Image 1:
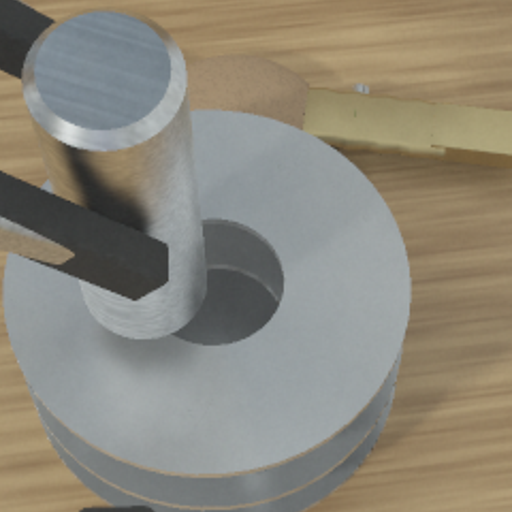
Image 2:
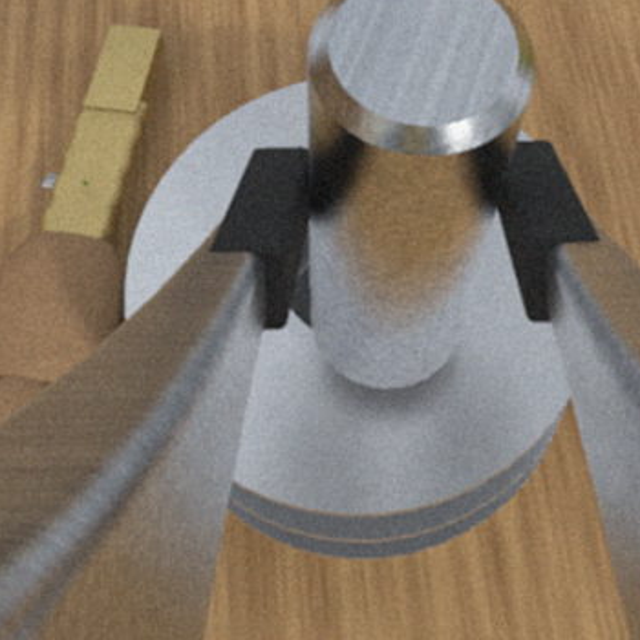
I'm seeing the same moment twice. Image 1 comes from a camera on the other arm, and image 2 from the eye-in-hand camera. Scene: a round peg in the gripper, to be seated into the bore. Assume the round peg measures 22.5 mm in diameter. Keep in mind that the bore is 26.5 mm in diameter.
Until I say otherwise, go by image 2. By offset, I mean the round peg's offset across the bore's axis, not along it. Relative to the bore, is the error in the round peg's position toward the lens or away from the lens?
Toward the lens
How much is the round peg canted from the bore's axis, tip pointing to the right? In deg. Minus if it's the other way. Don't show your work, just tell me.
-3
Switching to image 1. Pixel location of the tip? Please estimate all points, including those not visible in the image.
(145, 285)
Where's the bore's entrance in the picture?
(213, 281)
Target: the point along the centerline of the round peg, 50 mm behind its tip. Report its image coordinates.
(118, 147)
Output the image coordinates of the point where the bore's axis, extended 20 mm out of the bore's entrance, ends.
(208, 227)
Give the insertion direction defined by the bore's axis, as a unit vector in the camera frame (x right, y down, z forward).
[-0.05, 0.35, 0.93]
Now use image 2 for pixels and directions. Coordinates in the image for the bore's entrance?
(359, 264)
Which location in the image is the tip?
(385, 319)
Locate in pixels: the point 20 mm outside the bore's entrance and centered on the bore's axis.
(357, 207)
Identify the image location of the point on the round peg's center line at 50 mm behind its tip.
(408, 154)
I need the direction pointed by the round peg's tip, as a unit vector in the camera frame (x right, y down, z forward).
[-0.07, 0.53, 0.84]
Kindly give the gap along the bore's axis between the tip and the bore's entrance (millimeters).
6.3 mm
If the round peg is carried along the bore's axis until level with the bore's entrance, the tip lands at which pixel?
(385, 334)
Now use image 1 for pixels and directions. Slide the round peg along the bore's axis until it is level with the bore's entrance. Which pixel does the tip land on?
(148, 301)
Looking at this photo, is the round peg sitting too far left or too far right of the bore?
It's sitting too far left.
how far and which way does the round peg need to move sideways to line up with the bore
12.4 mm right
